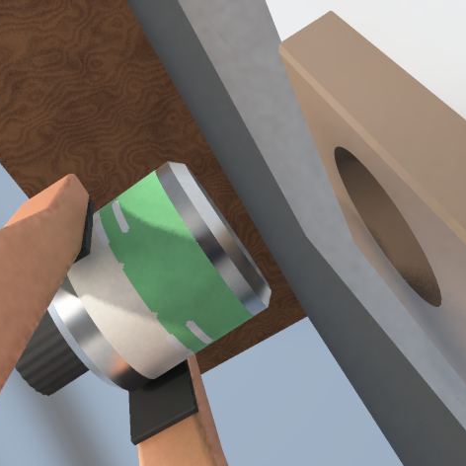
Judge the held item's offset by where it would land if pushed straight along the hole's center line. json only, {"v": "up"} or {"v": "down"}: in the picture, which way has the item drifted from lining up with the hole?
{"v": "up"}
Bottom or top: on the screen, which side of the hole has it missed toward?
top
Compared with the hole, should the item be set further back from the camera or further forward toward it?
Further back
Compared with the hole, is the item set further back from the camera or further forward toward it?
Further forward
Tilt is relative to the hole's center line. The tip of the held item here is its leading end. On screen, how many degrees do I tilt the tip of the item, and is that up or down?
3°, down
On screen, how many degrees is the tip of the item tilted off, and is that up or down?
3°, up
